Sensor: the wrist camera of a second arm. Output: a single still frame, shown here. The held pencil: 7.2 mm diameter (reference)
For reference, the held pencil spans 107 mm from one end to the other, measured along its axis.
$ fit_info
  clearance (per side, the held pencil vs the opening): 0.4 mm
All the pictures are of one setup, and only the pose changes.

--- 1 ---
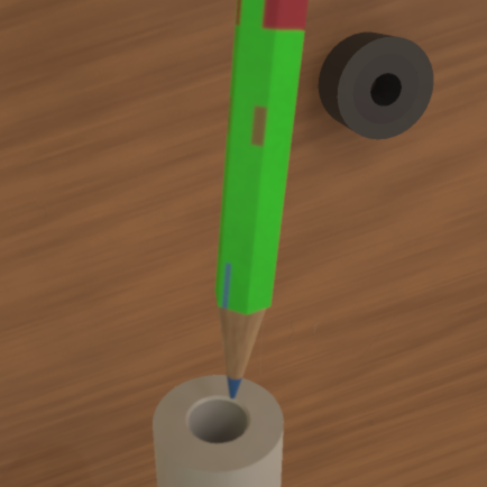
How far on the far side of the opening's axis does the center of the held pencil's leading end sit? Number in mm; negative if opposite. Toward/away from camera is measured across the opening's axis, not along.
-1.2
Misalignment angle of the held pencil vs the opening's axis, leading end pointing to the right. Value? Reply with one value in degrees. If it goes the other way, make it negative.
-5
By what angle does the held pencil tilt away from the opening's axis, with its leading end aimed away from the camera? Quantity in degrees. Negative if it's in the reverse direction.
-1
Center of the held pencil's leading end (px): (232, 397)
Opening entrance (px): (218, 418)
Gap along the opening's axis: 4.7 mm

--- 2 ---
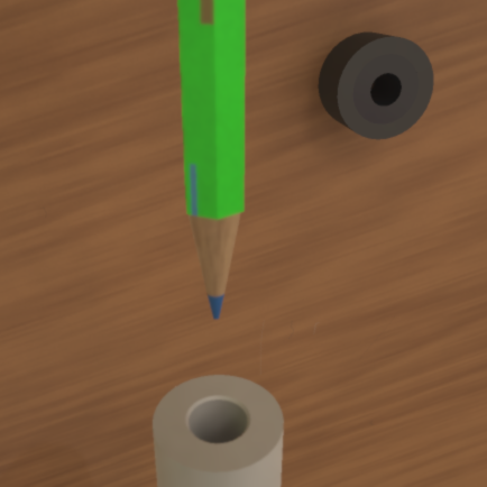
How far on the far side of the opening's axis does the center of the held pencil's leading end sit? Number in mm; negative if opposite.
0.0
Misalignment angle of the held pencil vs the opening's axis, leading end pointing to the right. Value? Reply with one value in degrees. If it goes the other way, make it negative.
0
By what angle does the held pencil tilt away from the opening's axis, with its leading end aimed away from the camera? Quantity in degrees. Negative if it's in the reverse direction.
0
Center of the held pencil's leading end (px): (216, 317)
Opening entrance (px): (218, 418)
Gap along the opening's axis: 16.0 mm

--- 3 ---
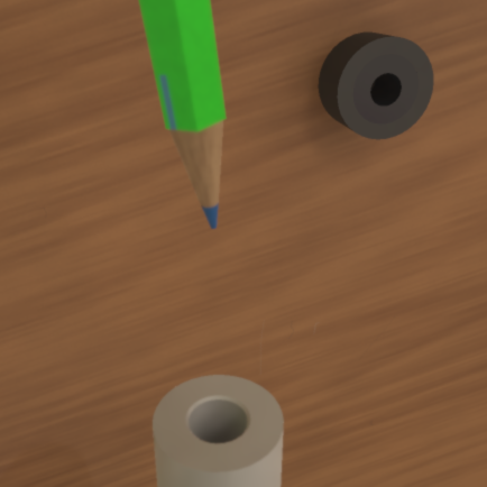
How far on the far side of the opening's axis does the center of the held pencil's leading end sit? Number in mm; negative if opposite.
+3.5
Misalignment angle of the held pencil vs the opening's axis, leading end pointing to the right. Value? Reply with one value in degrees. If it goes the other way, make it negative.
+7
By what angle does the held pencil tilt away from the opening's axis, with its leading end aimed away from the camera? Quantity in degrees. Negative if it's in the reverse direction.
+13
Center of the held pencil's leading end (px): (213, 227)
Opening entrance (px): (218, 418)
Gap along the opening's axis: 26.7 mm

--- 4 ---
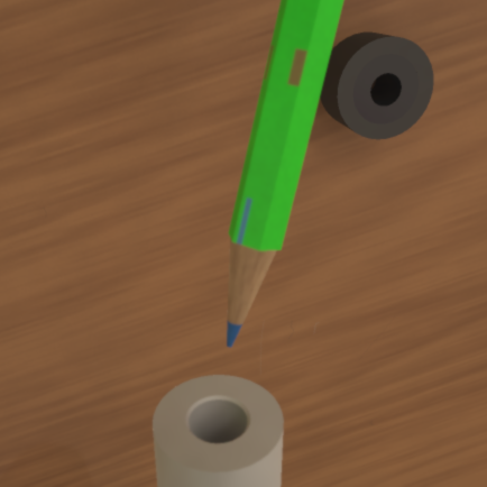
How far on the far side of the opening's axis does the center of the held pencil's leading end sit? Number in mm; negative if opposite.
+3.0
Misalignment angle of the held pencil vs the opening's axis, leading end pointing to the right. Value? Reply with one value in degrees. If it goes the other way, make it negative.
-13
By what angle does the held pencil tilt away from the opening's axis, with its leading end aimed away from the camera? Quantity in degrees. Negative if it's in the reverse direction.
-10
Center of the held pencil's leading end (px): (229, 346)
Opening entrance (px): (218, 418)
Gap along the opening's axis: 9.5 mm

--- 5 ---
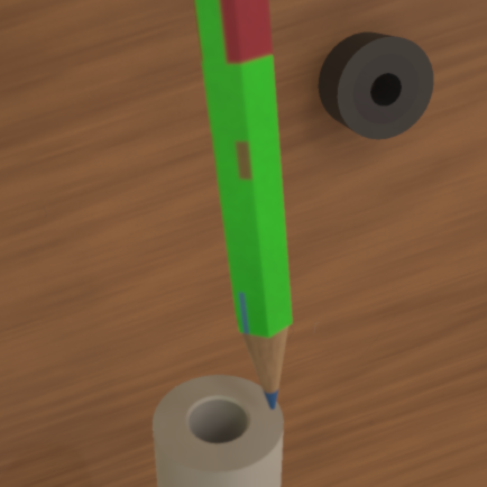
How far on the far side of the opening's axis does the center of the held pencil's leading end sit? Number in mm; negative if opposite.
-0.8
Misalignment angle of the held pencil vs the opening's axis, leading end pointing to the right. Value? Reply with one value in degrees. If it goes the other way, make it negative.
+6
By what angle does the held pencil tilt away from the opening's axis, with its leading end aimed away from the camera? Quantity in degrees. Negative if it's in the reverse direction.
+5
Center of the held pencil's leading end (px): (272, 407)
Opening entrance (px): (218, 418)
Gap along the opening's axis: 2.8 mm

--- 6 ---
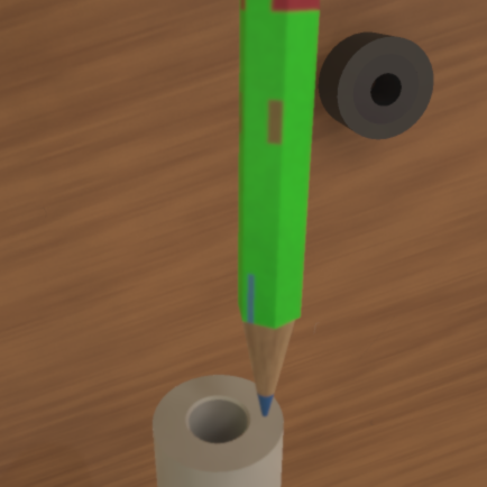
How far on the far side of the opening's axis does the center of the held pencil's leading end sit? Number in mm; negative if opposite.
-5.9
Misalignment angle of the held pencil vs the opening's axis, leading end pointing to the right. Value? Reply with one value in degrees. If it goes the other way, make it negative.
0
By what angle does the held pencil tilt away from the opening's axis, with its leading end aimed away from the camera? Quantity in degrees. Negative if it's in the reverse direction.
0
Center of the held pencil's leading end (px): (264, 414)
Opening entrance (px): (218, 418)
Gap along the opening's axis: 6.4 mm

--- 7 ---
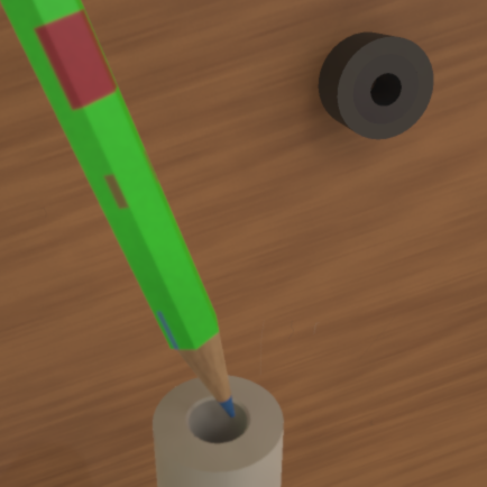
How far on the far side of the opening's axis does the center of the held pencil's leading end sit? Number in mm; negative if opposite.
+0.2
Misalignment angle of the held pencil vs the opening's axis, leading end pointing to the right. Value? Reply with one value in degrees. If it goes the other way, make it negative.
+19
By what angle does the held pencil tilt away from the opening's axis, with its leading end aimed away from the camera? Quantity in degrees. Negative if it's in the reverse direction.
+2
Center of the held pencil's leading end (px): (232, 415)
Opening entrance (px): (218, 418)
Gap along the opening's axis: 0.3 mm

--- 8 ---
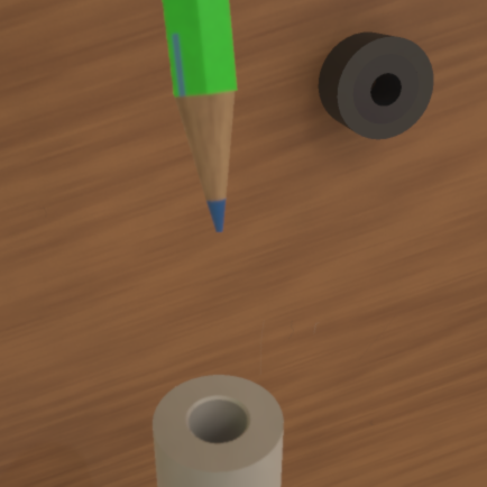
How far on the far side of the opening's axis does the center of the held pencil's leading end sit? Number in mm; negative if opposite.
-2.7
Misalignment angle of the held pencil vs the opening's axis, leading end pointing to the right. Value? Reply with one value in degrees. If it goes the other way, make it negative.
+5
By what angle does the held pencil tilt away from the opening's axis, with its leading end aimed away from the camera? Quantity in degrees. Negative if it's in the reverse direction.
-9
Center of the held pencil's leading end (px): (219, 231)
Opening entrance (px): (218, 418)
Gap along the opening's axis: 29.0 mm
